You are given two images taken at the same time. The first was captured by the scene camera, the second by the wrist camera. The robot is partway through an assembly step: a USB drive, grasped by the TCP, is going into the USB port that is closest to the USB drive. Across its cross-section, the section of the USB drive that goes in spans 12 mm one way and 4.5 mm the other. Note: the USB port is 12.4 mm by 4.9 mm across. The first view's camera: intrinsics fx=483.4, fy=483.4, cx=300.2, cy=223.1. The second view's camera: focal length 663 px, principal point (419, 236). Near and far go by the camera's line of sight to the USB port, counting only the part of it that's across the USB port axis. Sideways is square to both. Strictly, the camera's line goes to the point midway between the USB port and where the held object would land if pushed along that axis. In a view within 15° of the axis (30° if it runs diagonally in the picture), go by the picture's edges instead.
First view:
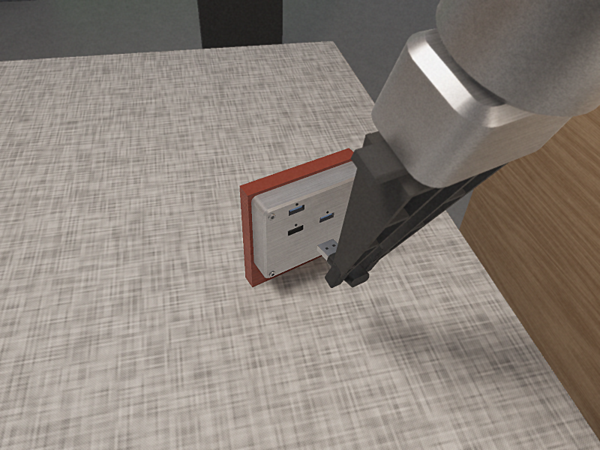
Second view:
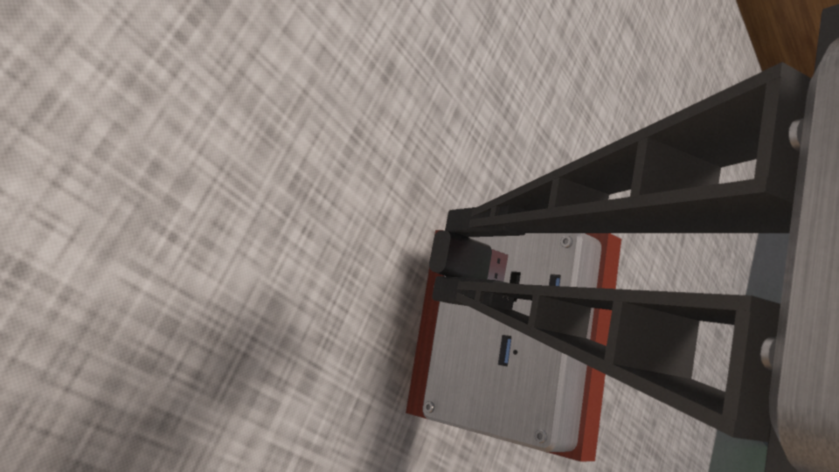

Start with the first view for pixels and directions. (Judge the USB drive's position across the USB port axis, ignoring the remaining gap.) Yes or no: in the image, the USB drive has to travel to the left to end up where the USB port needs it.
No
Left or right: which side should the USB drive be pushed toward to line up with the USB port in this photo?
right
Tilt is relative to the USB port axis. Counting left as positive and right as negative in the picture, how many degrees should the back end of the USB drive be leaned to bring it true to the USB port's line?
2°
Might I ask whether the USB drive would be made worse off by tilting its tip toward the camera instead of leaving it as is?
No
